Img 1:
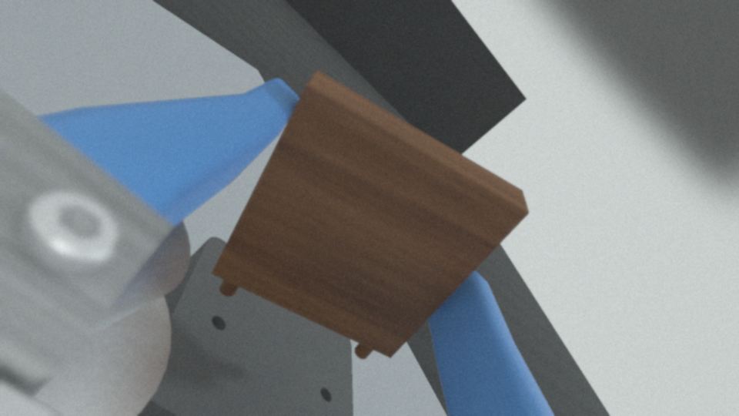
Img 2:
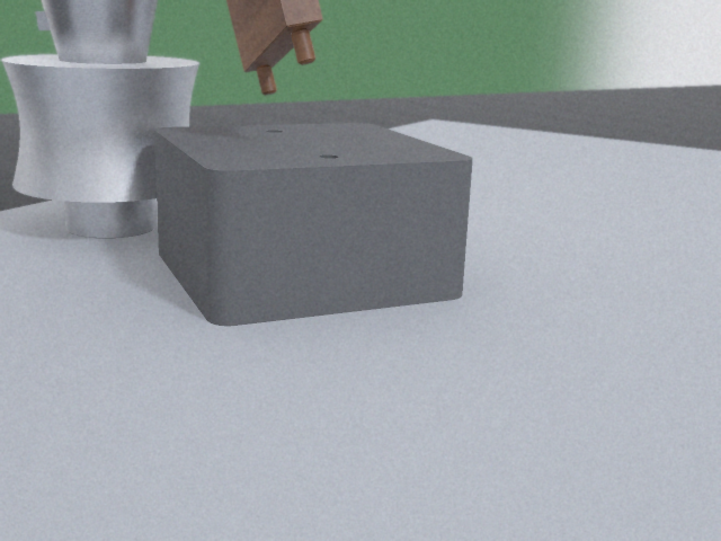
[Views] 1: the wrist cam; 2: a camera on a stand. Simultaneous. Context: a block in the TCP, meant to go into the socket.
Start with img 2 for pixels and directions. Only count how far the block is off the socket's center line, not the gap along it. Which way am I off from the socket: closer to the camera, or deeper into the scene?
Deeper into the scene.
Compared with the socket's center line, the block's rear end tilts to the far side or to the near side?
far side
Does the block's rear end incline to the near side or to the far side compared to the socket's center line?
far side
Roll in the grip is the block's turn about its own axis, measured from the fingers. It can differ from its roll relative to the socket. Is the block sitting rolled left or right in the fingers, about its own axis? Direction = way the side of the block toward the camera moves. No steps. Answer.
right
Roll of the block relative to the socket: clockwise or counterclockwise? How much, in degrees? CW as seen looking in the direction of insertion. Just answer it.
clockwise, 3.7 degrees
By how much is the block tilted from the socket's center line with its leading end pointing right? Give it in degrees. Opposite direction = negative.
+14.6
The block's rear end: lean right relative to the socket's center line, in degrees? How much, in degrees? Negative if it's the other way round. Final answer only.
-14.6
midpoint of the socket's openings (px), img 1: (275, 360)
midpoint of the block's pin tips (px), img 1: (295, 323)
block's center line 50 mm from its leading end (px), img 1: (384, 197)
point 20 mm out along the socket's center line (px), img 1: (321, 323)
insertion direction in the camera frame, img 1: [-0.72, 0.63, 0.29]
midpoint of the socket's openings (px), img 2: (299, 143)
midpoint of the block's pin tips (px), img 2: (287, 80)
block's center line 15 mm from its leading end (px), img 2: (273, 23)
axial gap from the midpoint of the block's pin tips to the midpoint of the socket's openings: 16 mm
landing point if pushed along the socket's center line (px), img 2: (286, 139)
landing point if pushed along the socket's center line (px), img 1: (258, 353)
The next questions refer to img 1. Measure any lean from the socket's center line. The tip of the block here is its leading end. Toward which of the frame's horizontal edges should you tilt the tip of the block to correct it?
Toward the top edge
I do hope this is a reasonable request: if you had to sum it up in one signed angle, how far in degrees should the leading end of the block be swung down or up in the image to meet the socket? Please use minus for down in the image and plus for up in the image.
+10.1°
